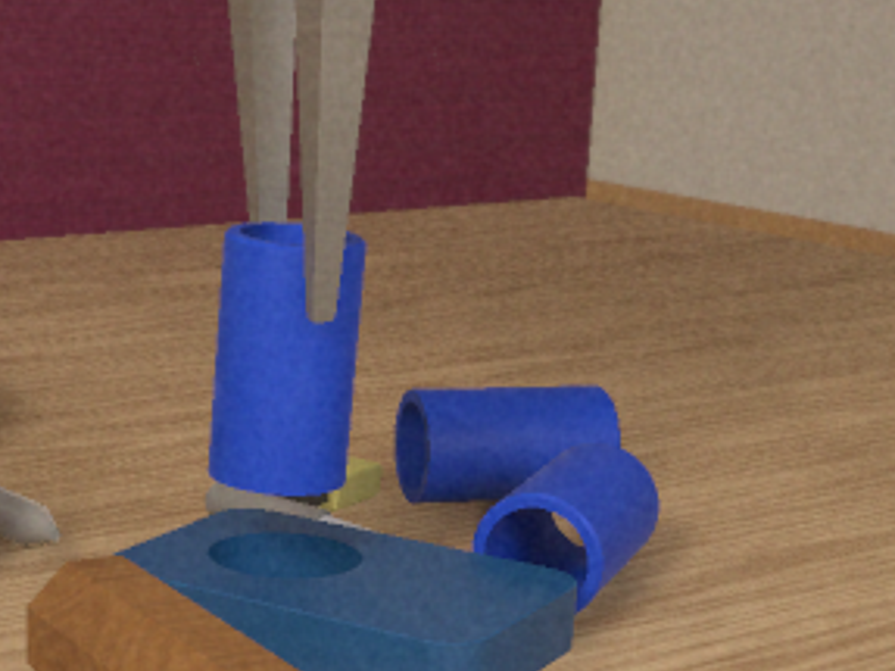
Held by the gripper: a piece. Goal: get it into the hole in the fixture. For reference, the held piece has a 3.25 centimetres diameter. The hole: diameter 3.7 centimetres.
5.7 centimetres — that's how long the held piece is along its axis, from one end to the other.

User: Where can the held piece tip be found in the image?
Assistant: (276, 475)
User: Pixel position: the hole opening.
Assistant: (285, 554)
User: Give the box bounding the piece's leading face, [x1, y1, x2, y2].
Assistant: [208, 456, 344, 495]
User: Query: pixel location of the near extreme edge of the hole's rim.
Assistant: (284, 578)
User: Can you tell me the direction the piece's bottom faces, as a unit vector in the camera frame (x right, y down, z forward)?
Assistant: [-0.07, 0.95, 0.30]
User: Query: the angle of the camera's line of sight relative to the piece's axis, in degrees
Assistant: 74°
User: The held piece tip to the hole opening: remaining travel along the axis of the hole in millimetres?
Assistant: 19.4 mm
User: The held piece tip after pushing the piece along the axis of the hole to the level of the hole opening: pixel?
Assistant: (273, 554)
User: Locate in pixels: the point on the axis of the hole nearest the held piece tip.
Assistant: (288, 476)
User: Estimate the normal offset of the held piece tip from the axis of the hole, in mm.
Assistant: 2.8 mm
